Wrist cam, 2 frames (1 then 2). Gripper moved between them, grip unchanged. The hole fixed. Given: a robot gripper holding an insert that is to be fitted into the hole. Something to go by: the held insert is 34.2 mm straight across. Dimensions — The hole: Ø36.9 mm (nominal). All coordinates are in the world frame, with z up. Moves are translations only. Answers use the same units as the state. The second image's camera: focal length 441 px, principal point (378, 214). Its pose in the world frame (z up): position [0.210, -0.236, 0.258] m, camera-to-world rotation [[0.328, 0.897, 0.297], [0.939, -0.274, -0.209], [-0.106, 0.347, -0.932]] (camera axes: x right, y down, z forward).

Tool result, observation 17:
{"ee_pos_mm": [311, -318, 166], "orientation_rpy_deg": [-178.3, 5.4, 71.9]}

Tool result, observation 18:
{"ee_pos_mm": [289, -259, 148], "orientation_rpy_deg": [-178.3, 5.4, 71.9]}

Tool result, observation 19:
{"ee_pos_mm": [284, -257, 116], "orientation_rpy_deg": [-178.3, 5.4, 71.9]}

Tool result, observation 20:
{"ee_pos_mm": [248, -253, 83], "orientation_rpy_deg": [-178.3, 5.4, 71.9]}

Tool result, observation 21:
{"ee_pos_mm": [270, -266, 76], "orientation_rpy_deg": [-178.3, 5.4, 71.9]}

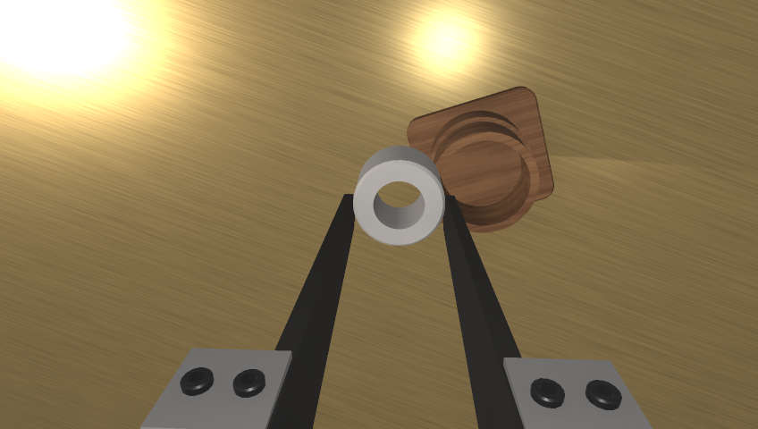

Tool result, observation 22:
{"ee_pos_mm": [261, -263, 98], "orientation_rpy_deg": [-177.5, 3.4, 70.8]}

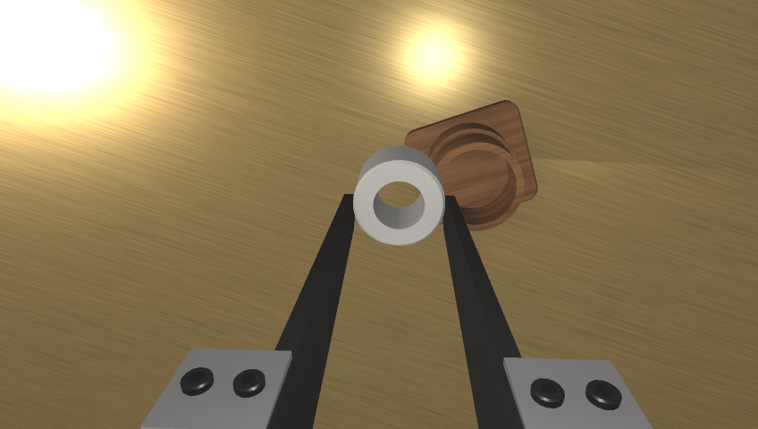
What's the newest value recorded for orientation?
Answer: [-177.5, 3.4, 70.8]

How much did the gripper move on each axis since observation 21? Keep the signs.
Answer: [-9, 3, 22]
